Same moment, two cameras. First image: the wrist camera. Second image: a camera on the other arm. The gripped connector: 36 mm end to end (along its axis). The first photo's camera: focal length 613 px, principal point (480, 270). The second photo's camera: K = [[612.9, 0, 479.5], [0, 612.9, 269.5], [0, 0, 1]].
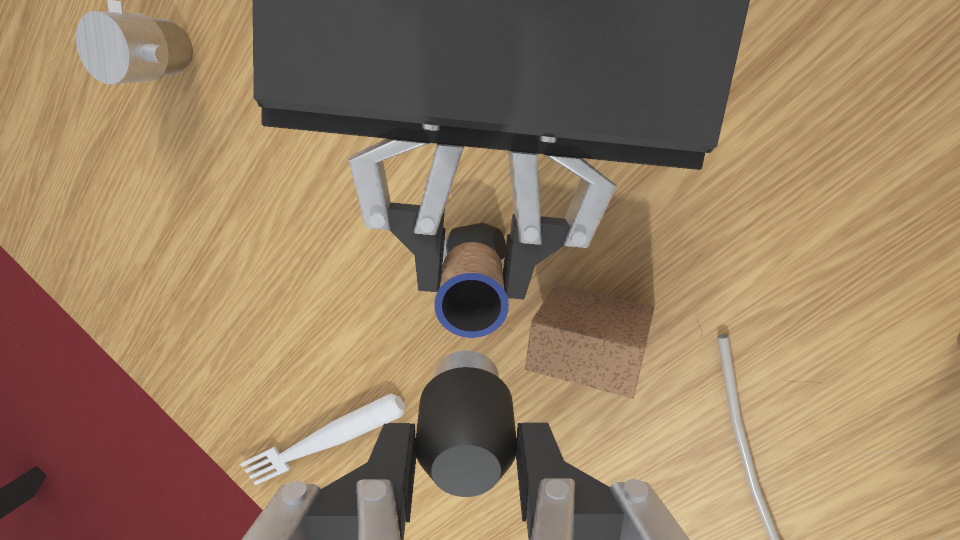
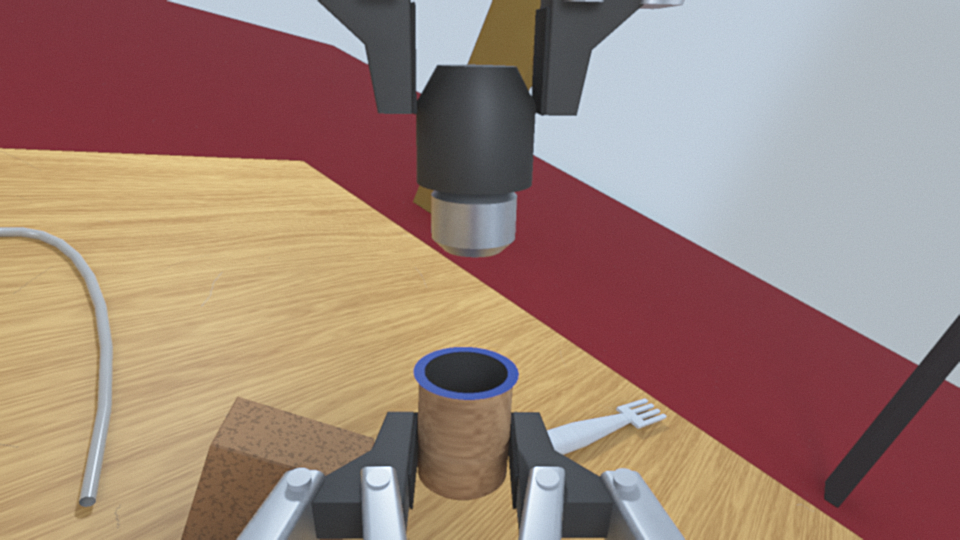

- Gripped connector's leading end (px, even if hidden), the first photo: (466, 372)
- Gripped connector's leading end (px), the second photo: (473, 248)
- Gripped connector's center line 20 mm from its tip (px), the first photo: (466, 421)
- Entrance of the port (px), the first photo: (471, 306)
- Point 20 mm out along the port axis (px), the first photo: (470, 342)
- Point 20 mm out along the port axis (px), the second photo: (469, 284)
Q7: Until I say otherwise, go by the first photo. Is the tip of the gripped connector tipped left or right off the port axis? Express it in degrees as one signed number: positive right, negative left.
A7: -1
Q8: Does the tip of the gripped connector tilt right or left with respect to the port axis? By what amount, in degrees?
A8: 1° left
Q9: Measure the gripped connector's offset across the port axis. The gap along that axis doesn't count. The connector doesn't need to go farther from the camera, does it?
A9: No, it doesn't.
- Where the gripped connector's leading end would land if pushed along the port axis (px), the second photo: (468, 358)
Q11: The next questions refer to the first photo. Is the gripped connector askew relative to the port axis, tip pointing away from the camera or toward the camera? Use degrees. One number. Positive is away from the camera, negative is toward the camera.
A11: -1
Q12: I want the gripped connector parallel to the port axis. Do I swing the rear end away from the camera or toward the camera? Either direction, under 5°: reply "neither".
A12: neither
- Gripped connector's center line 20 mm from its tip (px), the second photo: (475, 152)
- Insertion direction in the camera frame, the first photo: [0.00, -0.44, 0.90]
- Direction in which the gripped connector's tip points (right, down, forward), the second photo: [-0.02, 0.94, 0.34]
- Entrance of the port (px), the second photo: (466, 371)
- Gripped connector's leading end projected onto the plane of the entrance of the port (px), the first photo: (468, 322)
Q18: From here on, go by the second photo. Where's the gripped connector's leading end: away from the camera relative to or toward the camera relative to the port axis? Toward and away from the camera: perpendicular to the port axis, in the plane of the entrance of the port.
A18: Away
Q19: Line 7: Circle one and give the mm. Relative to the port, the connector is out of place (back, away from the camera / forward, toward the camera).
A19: Back, away from the camera, 5.8 mm
